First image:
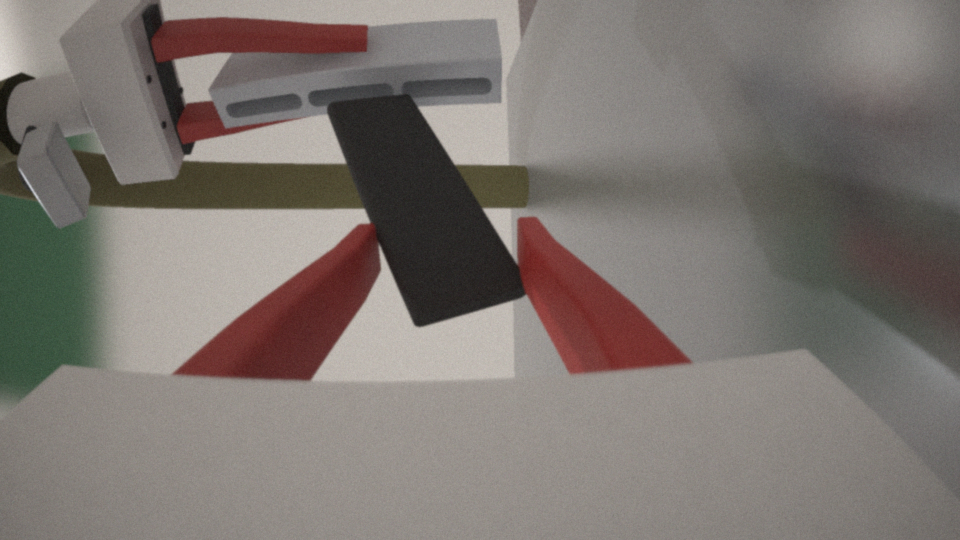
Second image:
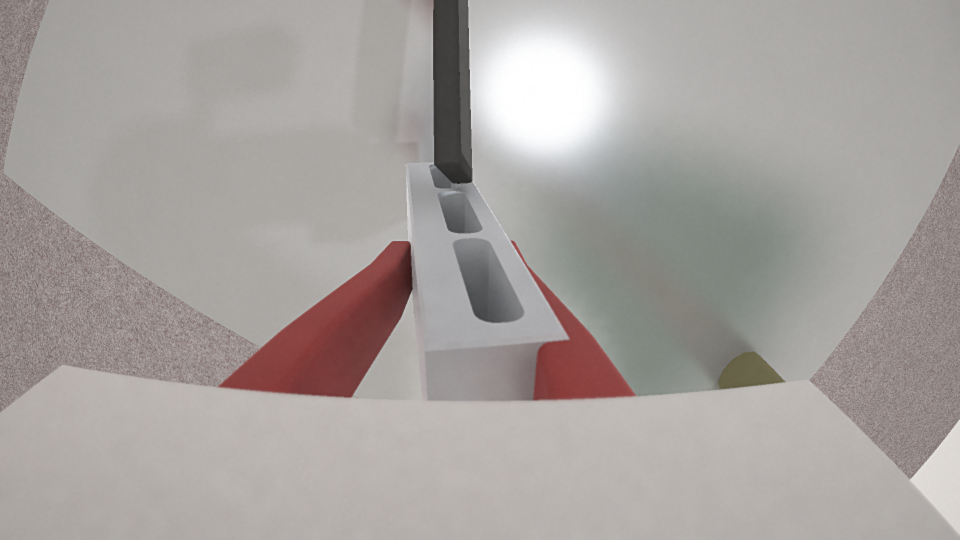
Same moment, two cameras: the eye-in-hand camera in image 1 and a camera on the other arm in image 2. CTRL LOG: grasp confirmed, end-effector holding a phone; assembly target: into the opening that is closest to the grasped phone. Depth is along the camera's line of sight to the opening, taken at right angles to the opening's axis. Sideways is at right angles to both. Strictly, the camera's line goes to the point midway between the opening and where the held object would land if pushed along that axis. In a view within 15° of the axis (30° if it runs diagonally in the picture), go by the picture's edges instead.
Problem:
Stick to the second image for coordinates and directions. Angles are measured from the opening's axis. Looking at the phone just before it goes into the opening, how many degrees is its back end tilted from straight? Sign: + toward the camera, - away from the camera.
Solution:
-23°
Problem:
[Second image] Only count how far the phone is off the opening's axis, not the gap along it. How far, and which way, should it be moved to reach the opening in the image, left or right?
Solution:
0.9 mm right
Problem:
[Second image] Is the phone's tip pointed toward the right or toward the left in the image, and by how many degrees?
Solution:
Toward the right, 2°
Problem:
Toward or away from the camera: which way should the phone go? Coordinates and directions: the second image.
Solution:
Toward the camera
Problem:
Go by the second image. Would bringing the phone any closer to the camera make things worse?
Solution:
No
